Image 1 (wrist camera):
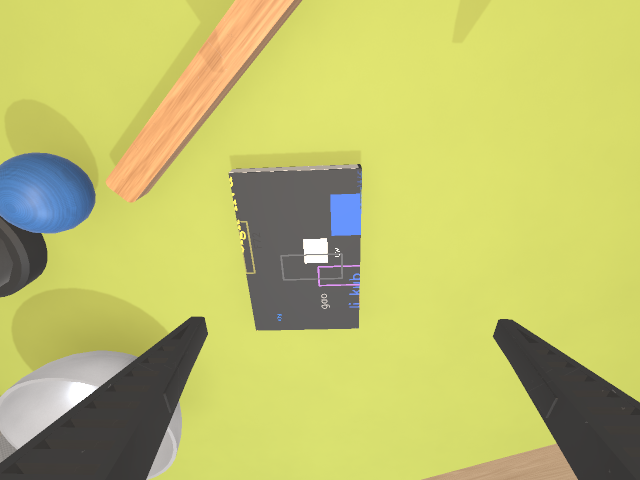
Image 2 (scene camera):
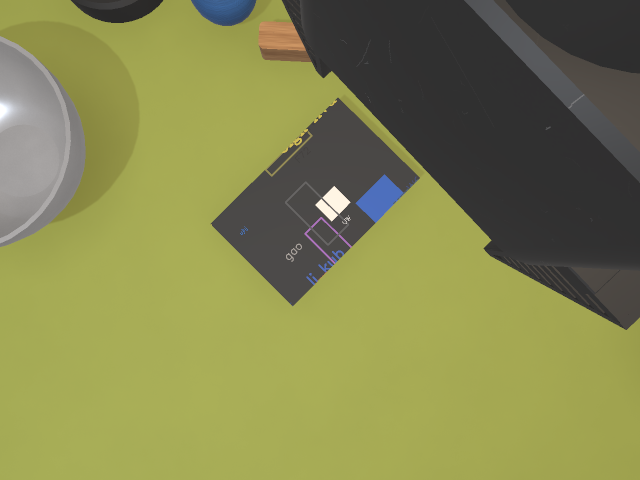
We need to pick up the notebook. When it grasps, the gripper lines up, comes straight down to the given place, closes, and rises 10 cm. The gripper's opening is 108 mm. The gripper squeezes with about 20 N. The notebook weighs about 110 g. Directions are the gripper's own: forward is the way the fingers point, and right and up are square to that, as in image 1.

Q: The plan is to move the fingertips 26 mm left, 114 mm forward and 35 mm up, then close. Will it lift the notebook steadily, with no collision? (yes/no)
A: no

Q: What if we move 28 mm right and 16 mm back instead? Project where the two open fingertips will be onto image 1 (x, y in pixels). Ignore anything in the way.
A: [276, 358] and [606, 362]

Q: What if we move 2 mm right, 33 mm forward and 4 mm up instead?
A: [233, 268] and [467, 270]

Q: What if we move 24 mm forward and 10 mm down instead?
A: [227, 304] and [463, 306]

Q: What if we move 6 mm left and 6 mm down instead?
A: [194, 336] and [476, 339]
